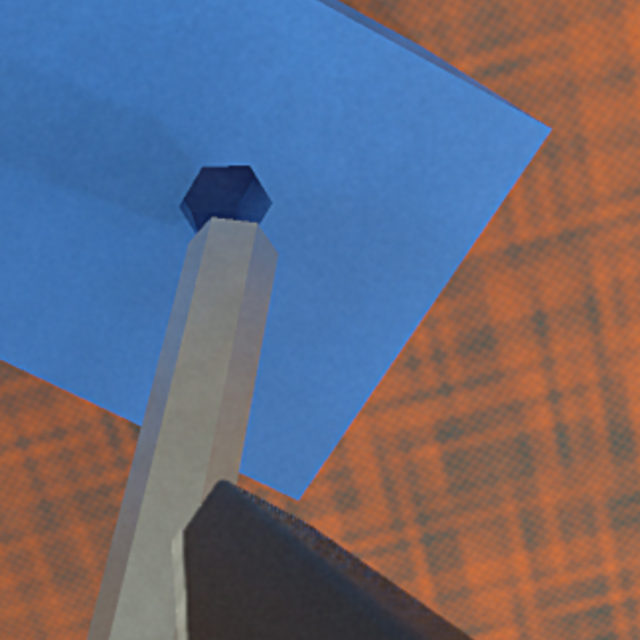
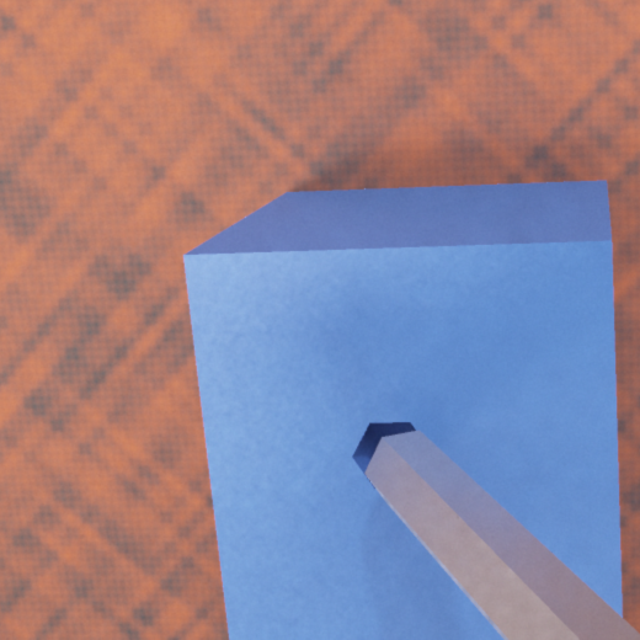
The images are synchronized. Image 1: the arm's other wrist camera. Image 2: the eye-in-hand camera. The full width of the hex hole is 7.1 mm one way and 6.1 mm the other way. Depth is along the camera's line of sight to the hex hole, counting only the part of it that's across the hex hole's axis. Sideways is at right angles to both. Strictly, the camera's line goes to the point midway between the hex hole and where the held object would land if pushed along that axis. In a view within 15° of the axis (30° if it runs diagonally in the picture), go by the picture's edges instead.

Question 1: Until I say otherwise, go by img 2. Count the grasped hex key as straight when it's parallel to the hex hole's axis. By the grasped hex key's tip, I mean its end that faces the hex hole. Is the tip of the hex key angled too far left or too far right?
Too far left
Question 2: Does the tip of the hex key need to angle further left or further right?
Further right
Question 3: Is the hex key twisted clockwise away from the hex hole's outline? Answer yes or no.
Yes
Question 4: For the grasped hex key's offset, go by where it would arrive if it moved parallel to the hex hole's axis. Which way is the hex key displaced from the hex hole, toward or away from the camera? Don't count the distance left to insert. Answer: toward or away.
toward
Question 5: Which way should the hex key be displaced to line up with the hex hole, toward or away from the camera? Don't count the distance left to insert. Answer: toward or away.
away
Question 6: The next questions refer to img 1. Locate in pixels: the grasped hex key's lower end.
[234, 244]
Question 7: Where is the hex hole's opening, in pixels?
[225, 205]
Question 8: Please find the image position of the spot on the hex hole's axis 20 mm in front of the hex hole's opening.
[270, 307]
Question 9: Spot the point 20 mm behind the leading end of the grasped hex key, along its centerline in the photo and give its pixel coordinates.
[184, 469]
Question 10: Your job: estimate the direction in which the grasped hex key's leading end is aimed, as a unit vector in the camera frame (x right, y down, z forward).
[0.26, -0.68, 0.68]
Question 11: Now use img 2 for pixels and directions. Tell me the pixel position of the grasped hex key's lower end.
[400, 463]
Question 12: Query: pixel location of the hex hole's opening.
[392, 456]
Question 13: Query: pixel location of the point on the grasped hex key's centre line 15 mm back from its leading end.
[473, 539]
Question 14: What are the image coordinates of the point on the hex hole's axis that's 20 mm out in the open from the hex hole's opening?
[343, 567]
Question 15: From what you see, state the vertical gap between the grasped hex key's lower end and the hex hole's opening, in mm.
4
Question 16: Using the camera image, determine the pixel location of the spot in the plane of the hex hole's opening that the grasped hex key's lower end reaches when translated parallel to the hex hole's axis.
[408, 445]
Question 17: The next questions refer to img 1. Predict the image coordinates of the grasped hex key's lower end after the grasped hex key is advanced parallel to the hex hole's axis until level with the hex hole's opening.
[226, 226]
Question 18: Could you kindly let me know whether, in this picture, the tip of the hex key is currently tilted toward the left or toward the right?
The tip is tilted toward the right.
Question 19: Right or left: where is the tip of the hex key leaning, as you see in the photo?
right
